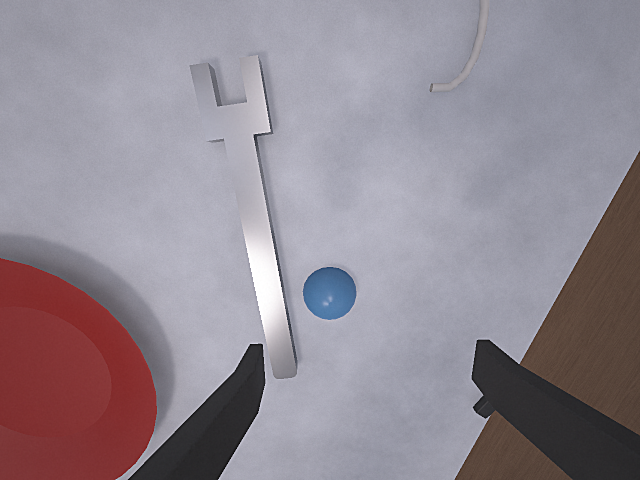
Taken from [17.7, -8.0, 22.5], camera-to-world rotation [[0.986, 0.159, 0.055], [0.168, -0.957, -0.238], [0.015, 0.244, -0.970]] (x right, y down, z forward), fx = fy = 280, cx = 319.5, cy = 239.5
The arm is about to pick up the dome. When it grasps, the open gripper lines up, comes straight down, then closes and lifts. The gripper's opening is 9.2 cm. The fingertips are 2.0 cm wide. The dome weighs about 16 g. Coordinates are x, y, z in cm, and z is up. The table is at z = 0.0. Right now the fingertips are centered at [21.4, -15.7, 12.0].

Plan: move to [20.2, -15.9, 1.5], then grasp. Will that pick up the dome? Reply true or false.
false

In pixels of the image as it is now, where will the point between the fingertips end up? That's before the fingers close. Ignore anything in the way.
[330, 274]

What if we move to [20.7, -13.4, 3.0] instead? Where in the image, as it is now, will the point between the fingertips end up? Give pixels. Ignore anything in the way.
[344, 251]

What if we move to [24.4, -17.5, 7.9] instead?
[399, 349]
